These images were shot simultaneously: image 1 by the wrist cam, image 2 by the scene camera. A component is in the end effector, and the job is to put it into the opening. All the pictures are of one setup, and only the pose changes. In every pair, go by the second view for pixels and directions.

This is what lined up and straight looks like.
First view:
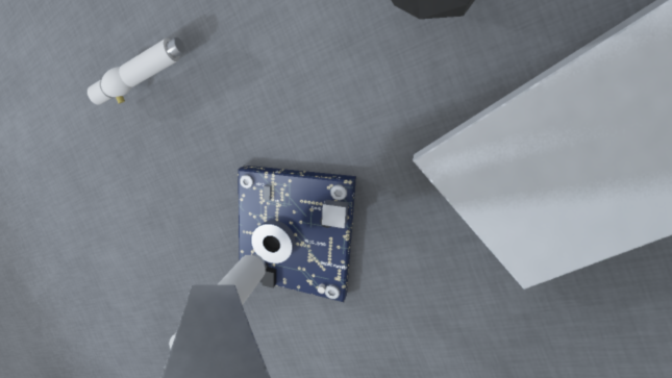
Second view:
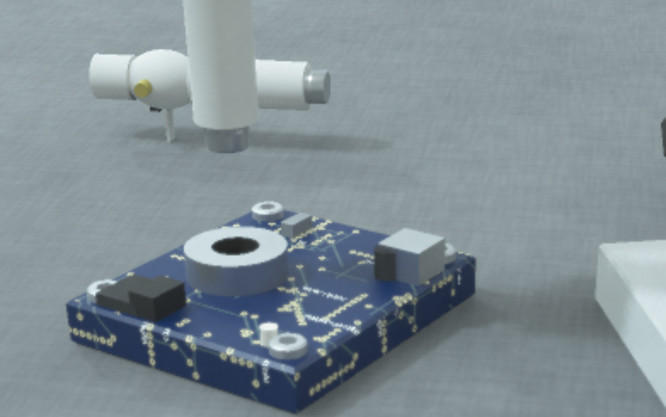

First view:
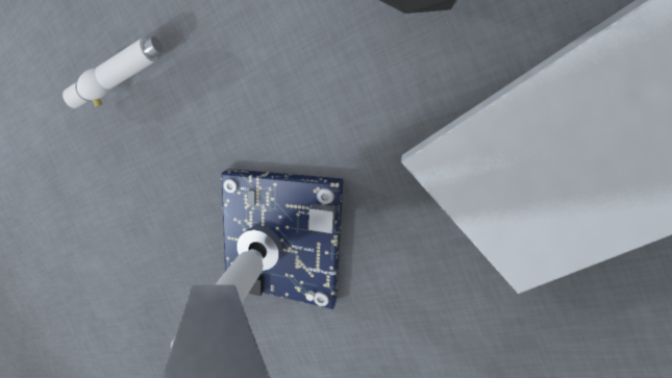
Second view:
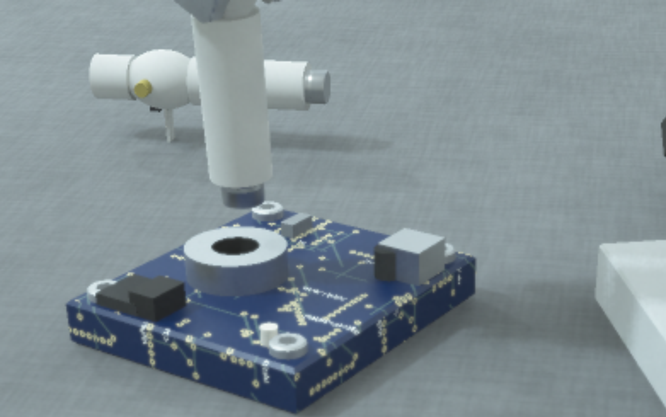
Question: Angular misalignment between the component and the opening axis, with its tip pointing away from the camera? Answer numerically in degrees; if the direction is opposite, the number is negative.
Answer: 2

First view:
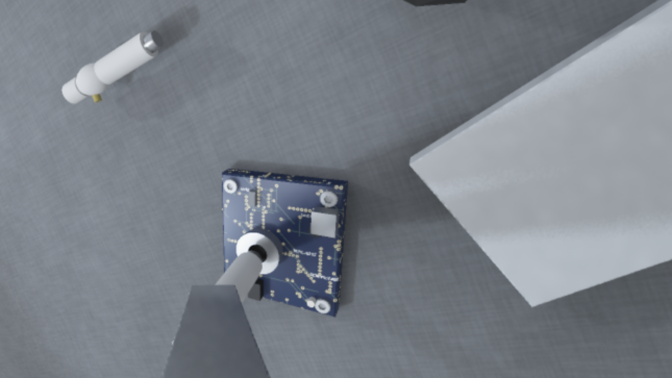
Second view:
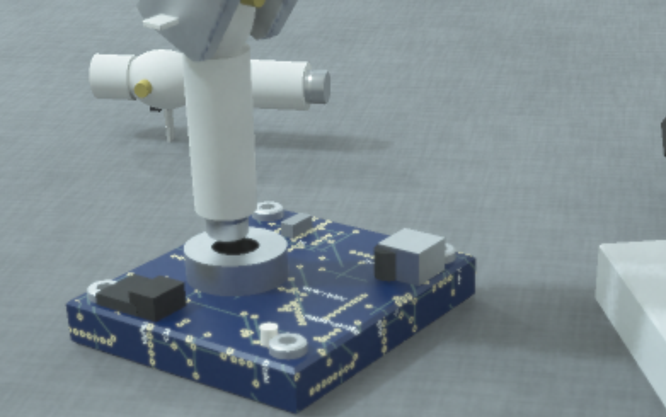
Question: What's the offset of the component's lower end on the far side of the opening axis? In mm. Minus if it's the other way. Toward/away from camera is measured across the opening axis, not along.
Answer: -0.4
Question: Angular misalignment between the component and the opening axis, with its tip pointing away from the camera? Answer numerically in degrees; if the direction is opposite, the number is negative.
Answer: 3

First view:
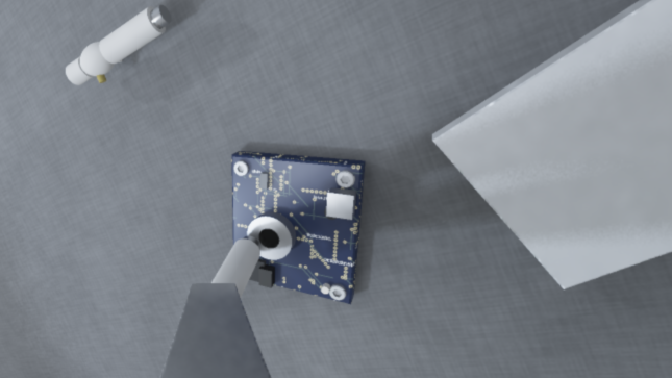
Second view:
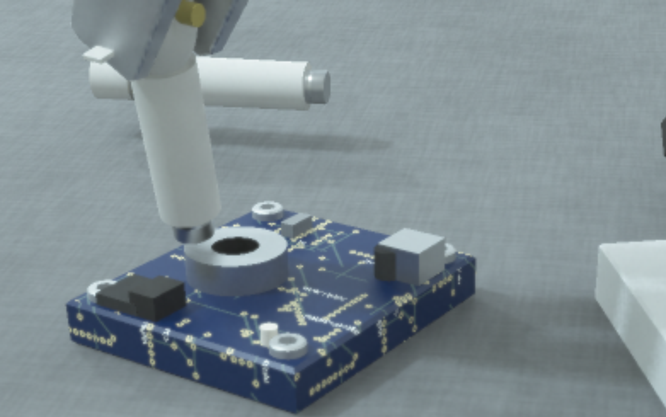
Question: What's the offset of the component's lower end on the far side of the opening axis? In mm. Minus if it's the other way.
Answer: 2.9
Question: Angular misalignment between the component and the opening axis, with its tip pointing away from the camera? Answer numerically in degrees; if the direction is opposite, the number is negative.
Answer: 11

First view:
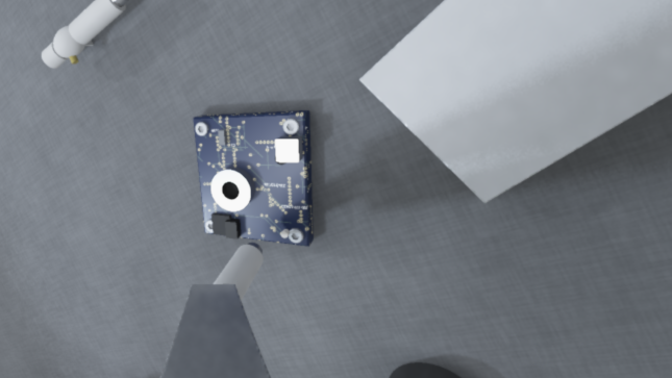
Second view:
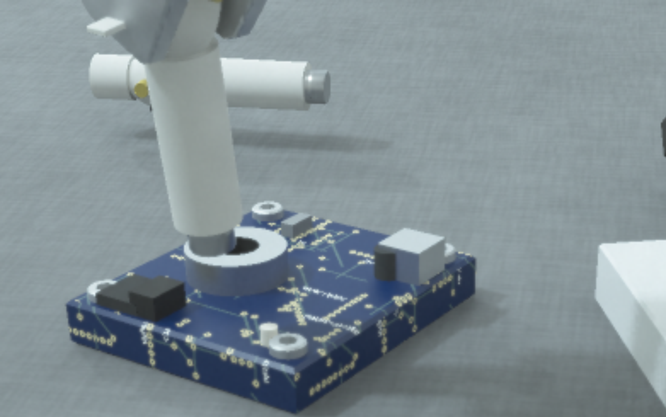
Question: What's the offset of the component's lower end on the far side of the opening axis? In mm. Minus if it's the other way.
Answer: -27.2
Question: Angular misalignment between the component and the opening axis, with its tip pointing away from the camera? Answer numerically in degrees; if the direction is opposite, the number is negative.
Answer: 6

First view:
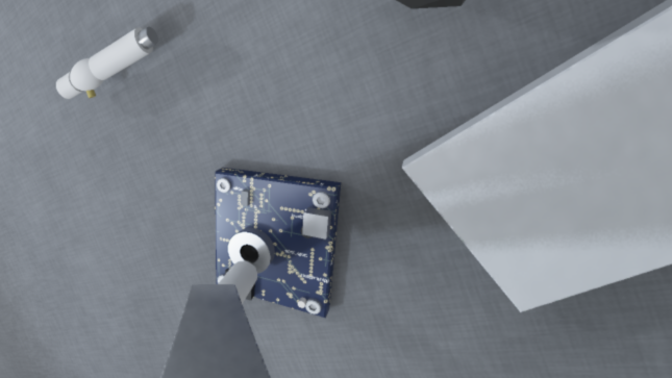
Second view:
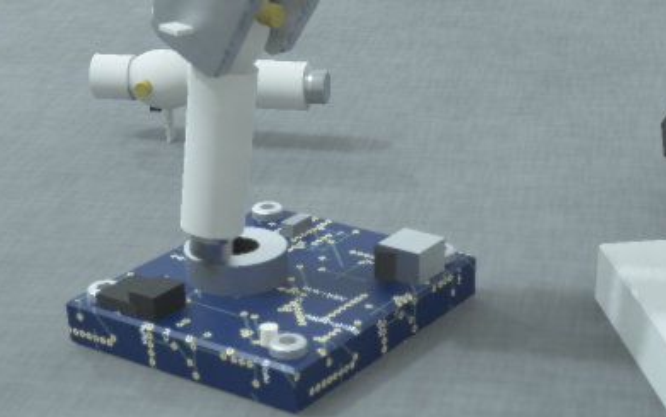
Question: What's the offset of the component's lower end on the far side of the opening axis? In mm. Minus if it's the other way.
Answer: -5.5
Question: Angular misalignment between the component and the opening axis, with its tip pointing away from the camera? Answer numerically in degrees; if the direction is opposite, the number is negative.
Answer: 0
